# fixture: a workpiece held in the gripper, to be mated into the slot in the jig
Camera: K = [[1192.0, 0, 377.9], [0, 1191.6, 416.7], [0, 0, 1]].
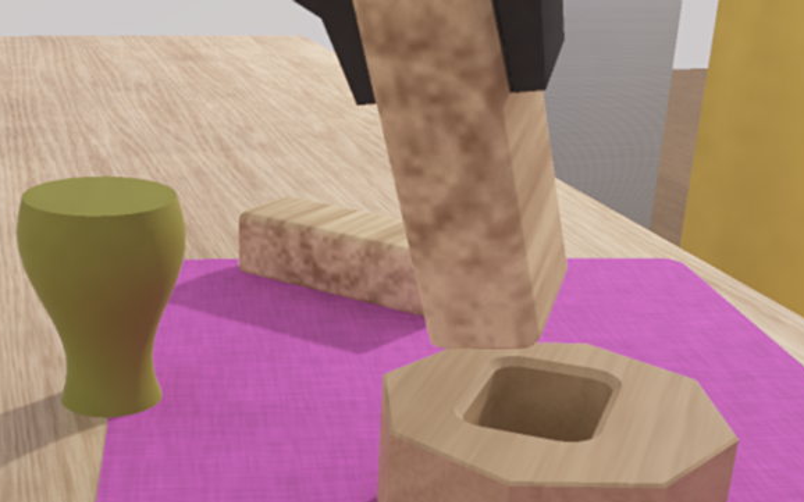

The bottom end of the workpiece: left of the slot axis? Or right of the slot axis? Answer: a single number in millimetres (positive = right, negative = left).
-10.9

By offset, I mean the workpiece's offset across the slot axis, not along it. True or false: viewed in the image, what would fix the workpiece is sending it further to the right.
True

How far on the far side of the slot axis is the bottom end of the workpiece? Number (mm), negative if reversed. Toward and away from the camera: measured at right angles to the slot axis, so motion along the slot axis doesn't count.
-11.2

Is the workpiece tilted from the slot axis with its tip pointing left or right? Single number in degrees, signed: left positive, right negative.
-13

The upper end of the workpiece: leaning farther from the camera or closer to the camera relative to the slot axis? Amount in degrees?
12 degrees closer

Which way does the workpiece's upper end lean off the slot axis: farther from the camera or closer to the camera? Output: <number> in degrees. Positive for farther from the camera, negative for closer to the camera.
-12

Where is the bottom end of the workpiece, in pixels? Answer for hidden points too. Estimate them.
(500, 306)

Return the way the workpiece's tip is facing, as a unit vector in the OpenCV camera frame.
[0.21, 0.79, 0.57]

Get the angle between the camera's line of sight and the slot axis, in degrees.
66

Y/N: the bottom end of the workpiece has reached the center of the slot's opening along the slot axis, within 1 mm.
no

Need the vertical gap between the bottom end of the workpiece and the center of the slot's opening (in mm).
25.2

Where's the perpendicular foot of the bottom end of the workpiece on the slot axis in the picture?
(551, 293)

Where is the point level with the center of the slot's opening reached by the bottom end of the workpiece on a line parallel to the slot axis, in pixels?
(491, 410)

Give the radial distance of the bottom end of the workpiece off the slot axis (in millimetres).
15.6

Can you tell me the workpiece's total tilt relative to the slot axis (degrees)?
18
